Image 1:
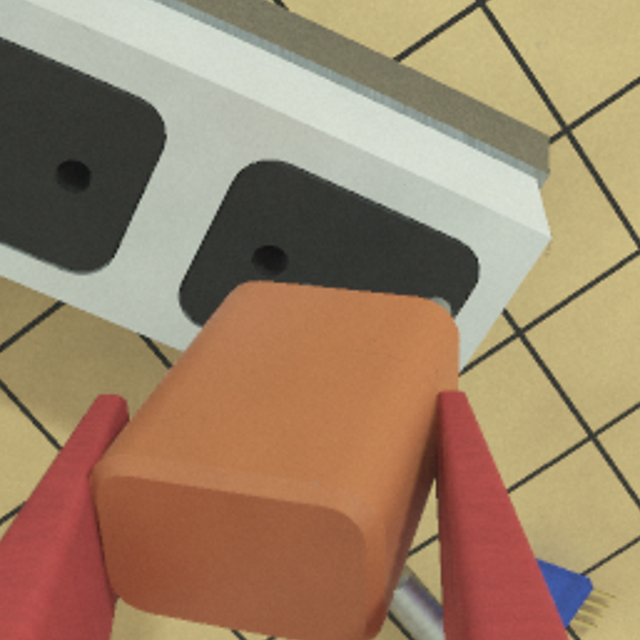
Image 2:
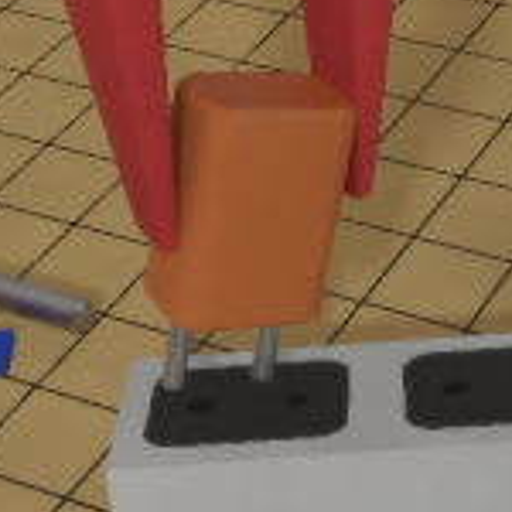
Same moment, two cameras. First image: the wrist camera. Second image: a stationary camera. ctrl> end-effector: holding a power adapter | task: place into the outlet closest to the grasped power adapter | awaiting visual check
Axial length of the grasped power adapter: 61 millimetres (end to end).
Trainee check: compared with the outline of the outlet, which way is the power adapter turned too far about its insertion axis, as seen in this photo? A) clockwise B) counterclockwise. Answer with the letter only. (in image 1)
B

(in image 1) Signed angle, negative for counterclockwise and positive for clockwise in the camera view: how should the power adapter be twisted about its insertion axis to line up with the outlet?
28°

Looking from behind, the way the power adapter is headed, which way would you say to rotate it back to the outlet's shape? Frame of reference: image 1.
Clockwise.

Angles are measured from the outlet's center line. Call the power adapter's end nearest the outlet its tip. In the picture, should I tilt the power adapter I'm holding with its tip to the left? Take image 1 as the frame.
Yes

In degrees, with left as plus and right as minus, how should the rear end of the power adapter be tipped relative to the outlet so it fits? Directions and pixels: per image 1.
-14°

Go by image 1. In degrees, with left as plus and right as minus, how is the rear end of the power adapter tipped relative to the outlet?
+14°

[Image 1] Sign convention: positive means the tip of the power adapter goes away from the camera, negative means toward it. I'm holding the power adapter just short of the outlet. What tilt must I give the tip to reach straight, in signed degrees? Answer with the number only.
-5

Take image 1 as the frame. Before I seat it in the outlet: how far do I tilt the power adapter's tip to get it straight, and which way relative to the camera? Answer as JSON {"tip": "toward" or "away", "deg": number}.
{"tip": "toward", "deg": 5}

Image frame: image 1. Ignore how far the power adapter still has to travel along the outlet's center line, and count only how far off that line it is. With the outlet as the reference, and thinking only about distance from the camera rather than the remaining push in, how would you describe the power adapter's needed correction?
Further from the camera

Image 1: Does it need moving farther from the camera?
Yes.

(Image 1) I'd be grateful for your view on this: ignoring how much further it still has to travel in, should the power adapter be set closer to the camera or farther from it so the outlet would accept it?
farther

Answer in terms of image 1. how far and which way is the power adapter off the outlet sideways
6.6 mm right

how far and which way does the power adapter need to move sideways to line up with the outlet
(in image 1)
6.6 mm left

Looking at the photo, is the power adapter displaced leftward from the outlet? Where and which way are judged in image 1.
No
